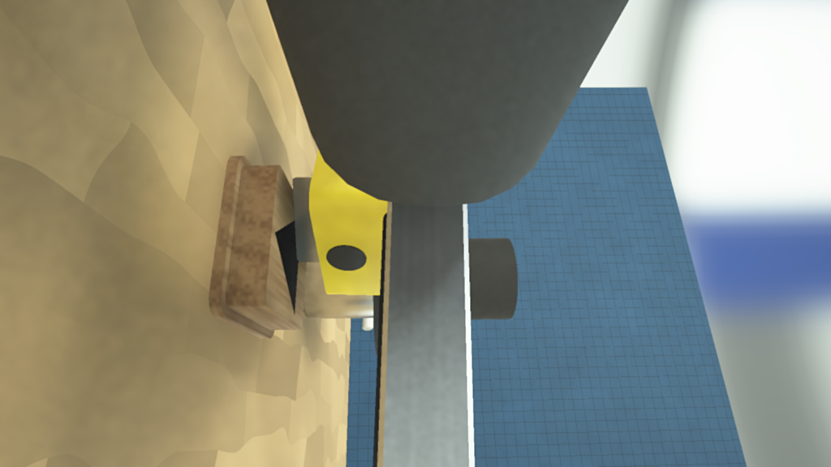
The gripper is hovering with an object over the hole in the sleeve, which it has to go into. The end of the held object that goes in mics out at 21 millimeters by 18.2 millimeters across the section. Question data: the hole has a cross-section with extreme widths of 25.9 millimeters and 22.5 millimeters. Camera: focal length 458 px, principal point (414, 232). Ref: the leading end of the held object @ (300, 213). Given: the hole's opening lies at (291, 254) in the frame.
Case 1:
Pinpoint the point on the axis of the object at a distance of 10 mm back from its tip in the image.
(340, 214)
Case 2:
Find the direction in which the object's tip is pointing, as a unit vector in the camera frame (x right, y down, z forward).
[-1.00, -0.02, -0.02]
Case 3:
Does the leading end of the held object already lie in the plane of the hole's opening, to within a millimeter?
Yes
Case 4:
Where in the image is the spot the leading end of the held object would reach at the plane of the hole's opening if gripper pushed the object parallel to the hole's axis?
(298, 213)
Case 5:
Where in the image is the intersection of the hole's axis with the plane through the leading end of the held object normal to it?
(293, 254)
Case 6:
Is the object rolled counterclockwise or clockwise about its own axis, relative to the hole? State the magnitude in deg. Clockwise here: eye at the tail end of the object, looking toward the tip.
21° clockwise
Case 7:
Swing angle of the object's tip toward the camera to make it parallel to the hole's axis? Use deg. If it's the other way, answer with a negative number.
1
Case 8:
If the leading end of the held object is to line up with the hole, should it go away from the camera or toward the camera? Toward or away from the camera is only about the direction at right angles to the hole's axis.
Toward
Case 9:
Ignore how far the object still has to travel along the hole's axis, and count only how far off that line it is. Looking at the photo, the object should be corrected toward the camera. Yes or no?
Yes
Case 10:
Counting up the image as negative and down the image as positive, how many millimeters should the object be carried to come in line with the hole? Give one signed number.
+9.9 mm
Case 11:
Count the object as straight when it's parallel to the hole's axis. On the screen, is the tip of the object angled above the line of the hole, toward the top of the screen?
Yes
